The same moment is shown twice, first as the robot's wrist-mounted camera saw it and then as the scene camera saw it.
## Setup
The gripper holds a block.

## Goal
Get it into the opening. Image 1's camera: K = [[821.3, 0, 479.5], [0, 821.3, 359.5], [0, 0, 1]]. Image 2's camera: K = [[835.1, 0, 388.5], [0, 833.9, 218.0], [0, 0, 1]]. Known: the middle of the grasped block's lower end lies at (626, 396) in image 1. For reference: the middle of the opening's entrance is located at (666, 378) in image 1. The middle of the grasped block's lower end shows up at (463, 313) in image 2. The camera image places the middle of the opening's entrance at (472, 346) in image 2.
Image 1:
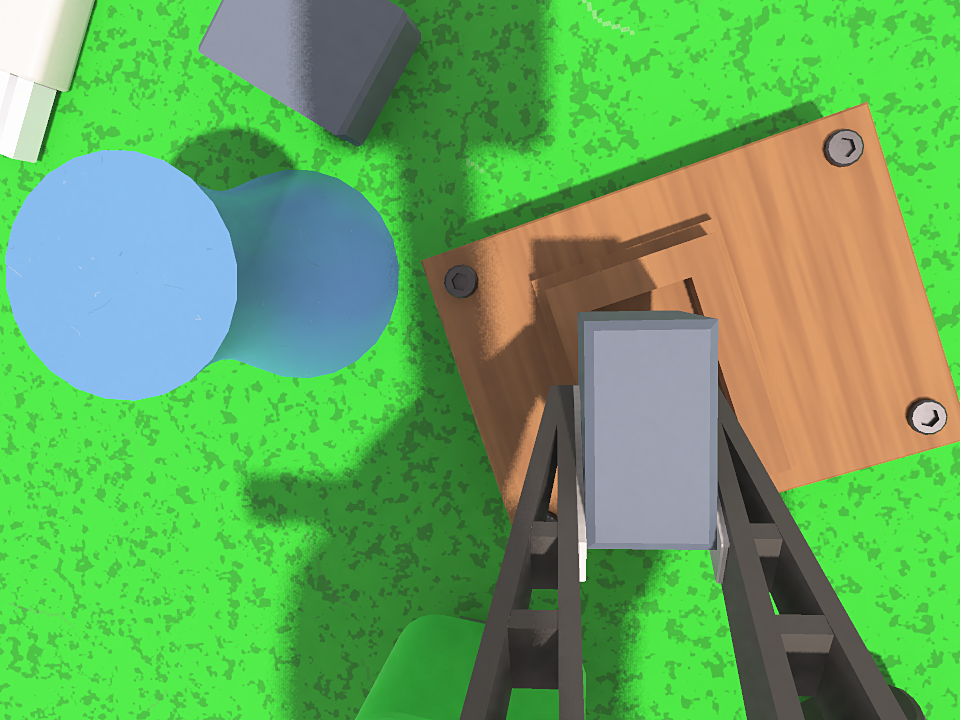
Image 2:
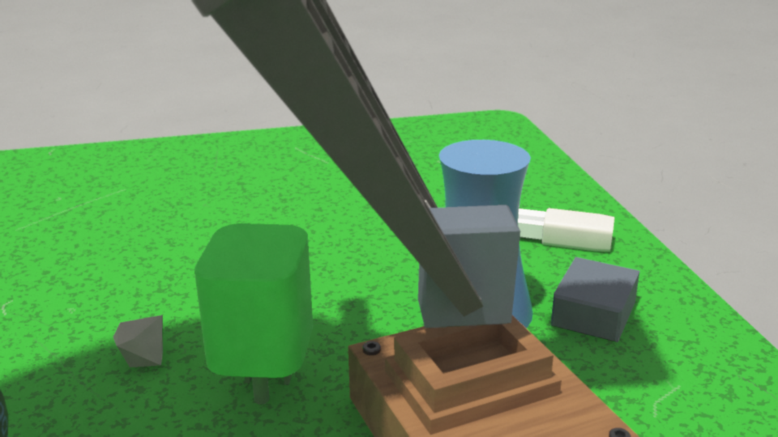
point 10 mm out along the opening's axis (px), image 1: (673, 388)
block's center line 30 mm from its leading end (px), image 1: (651, 436)
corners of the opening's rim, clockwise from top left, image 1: (587, 311), (691, 277), (746, 446), (643, 477)
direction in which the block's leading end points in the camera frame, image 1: [0.10, -0.09, 0.99]
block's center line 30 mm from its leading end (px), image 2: (469, 219)
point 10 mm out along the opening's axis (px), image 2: (473, 315)
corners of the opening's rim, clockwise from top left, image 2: (417, 342), (498, 321), (527, 349), (443, 373)
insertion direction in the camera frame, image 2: [0.01, 0.89, 0.45]
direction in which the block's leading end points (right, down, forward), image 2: [-0.01, 0.87, 0.49]
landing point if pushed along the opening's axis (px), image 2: (462, 334)
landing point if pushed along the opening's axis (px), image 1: (625, 389)

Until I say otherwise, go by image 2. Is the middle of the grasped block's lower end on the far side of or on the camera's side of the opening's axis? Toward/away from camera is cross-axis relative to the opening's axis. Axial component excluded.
far side

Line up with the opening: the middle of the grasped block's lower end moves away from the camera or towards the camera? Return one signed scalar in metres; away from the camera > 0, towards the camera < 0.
-0.0055

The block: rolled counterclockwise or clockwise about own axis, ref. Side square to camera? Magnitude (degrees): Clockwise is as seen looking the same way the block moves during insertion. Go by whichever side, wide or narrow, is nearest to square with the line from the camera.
counterclockwise, 13°

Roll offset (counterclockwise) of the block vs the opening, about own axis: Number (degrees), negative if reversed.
-18

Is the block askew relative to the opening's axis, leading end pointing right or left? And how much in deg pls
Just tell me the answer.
left, 1°

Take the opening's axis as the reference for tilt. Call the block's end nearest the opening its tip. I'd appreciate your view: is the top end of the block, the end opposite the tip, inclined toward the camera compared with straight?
Yes

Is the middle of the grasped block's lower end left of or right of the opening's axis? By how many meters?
left, 0.0028 m

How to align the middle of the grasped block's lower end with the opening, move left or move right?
right

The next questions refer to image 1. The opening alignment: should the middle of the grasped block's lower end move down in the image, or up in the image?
up

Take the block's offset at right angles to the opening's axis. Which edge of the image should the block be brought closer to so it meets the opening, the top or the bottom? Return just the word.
top
